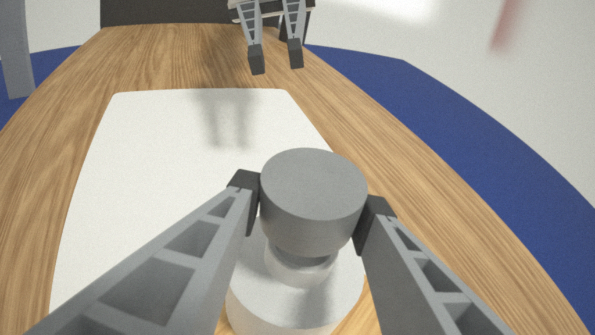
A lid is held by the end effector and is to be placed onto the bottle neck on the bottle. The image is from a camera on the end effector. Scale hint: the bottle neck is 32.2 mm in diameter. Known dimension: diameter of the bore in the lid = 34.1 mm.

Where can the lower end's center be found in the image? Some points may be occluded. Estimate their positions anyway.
(307, 217)
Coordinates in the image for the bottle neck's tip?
(304, 241)
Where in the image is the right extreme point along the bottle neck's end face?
(337, 252)
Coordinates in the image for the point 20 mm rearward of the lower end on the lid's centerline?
(315, 179)
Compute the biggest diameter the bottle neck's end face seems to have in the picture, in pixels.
70 px
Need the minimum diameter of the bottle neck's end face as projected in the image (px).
54 px
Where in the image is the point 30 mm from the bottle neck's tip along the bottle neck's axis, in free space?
(320, 191)
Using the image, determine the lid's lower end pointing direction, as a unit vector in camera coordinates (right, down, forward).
[-0.11, 0.78, 0.62]
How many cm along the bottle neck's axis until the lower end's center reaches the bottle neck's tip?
1.60 cm
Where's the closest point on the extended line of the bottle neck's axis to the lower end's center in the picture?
(312, 217)
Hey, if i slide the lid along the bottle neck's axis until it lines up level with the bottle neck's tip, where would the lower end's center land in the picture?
(299, 242)
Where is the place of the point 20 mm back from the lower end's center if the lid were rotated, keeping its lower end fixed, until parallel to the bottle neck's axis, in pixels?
(319, 179)
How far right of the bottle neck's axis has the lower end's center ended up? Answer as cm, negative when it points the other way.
-0.19
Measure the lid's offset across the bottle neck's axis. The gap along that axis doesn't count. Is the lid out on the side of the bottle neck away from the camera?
No
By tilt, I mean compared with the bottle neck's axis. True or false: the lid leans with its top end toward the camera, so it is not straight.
True
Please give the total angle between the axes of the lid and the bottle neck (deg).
5°
